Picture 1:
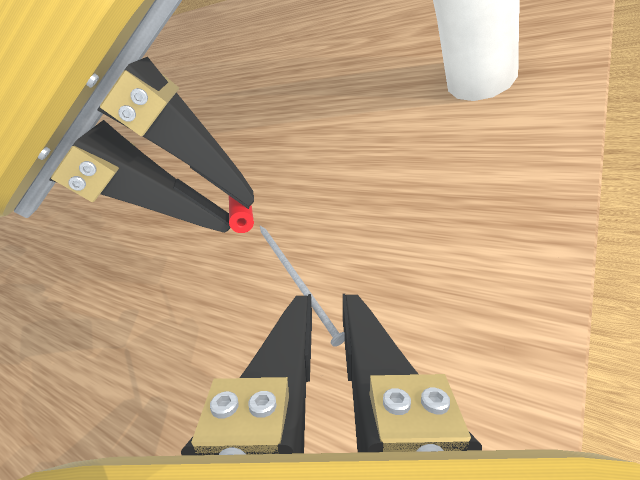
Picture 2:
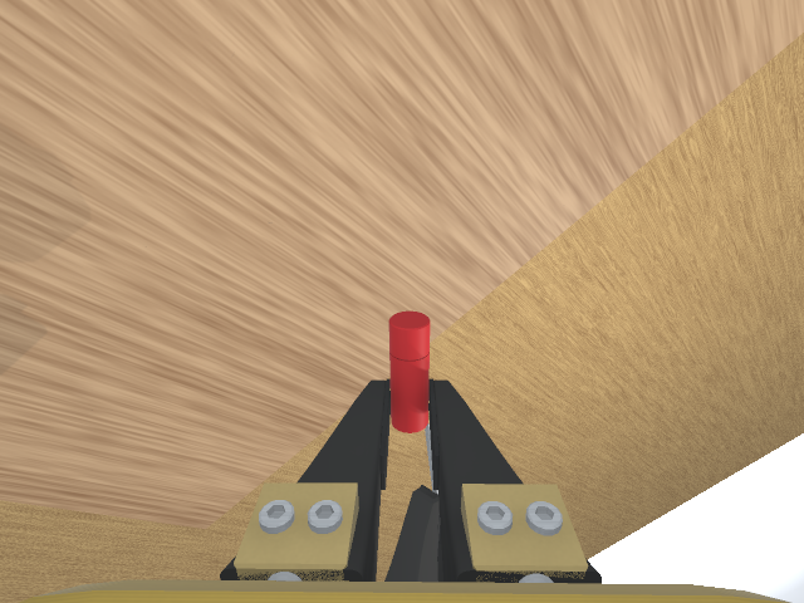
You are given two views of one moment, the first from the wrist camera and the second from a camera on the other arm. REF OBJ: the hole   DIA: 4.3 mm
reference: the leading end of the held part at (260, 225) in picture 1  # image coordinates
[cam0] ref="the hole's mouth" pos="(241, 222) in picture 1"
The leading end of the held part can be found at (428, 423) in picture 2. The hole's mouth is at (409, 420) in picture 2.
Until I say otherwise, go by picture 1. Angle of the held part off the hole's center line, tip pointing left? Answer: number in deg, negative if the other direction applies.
17.7
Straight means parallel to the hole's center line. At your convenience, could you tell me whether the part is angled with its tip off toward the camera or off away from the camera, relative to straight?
Toward
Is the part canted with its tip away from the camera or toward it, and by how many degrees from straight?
Tip toward the camera, 10.8°
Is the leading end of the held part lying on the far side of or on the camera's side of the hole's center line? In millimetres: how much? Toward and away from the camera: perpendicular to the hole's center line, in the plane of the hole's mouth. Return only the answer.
0 mm
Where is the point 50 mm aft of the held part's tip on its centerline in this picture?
(310, 298)
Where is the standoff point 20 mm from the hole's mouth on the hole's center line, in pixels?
(243, 244)
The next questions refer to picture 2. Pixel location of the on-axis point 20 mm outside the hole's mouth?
(409, 468)
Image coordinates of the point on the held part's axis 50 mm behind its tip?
(435, 488)
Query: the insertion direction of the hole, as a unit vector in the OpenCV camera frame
[-0.01, -0.91, -0.41]
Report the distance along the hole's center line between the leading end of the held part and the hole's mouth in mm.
6 mm
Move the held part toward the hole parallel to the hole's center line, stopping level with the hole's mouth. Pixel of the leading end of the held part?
(428, 409)
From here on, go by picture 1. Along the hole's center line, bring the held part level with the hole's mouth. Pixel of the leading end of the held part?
(259, 220)
